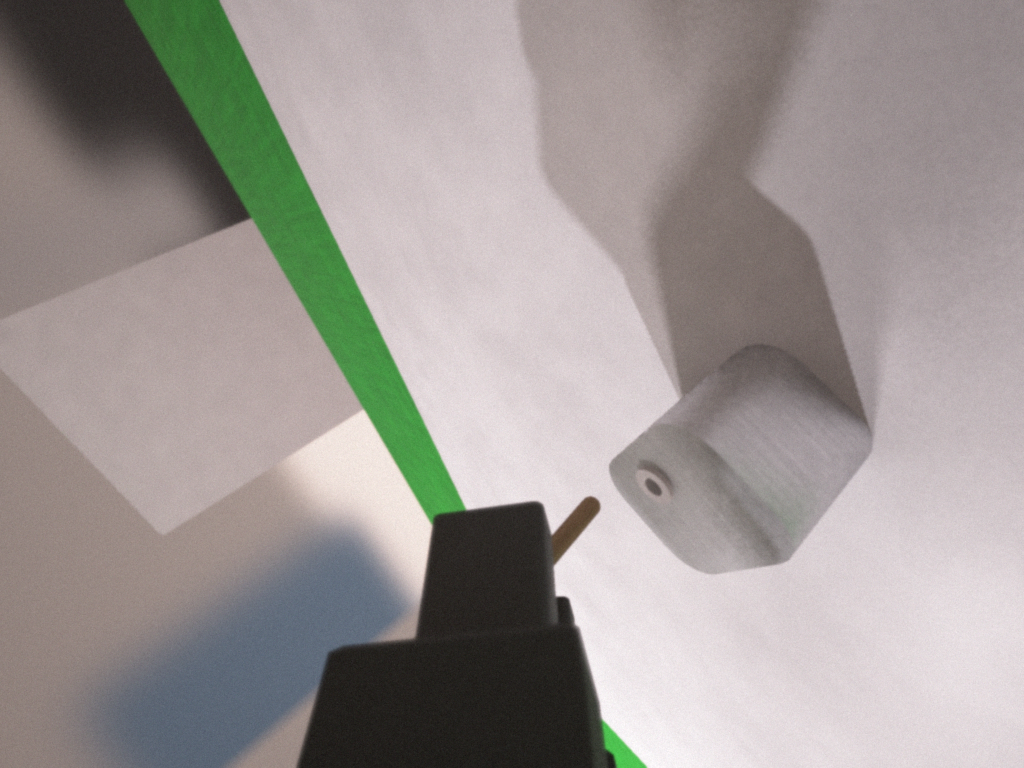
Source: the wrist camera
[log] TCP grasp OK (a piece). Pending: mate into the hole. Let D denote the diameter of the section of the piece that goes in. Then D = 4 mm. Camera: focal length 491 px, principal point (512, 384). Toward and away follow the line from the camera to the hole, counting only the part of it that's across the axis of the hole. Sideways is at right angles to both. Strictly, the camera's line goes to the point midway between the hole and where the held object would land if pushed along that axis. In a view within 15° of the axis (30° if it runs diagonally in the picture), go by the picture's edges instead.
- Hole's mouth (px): (652, 486)
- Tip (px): (596, 499)
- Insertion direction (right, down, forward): [0.75, -0.53, 0.41]
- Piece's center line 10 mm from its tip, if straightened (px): (561, 531)
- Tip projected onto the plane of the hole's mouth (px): (633, 465)
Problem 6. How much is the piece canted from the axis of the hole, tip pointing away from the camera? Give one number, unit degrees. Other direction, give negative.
7
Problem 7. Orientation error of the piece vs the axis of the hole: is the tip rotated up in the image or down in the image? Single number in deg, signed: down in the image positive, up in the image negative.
-6
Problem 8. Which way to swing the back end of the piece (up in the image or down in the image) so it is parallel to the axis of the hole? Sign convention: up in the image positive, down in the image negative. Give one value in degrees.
6
